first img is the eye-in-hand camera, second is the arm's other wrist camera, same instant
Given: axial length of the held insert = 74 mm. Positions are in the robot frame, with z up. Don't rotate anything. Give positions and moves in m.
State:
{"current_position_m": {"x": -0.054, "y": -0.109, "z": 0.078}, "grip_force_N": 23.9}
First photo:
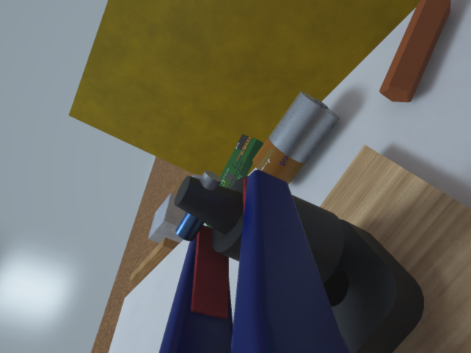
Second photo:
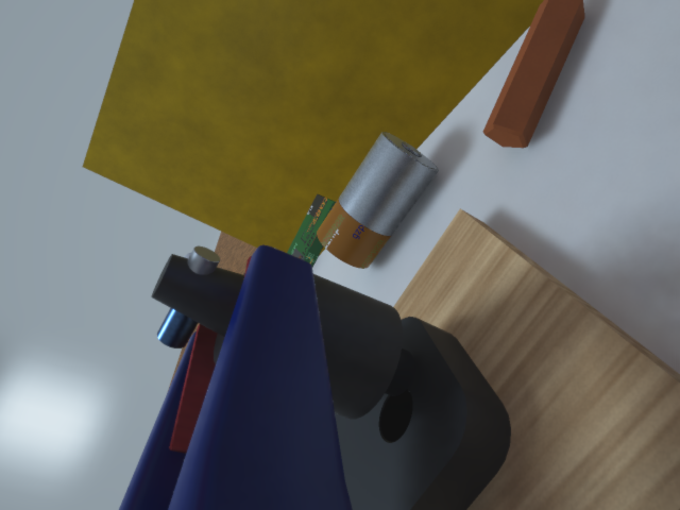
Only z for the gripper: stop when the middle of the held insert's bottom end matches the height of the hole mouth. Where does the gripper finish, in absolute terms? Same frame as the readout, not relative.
{"x": -0.054, "y": -0.109, "z": 0.078}
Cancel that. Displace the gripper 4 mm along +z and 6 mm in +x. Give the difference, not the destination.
{"x": 0.006, "y": 0.000, "z": 0.004}
